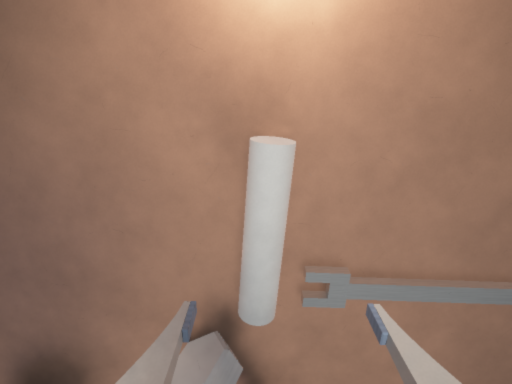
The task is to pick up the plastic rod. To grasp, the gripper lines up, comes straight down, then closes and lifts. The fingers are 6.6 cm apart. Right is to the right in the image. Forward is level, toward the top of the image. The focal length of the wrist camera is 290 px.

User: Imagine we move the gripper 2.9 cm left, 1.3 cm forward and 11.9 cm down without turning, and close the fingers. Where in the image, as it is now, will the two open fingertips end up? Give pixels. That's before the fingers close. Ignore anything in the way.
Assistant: [188, 180] and [274, 181]

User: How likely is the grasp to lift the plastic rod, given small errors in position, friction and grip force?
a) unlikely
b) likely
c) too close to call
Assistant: a

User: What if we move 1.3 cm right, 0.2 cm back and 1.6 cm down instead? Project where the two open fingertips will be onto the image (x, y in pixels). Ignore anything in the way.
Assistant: [234, 284] and [383, 286]

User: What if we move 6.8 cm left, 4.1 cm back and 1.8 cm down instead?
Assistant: [74, 346] and [206, 348]

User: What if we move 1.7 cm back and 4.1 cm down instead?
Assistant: [213, 277] and [335, 278]

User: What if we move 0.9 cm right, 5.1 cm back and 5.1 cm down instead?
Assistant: [233, 314] and [341, 315]
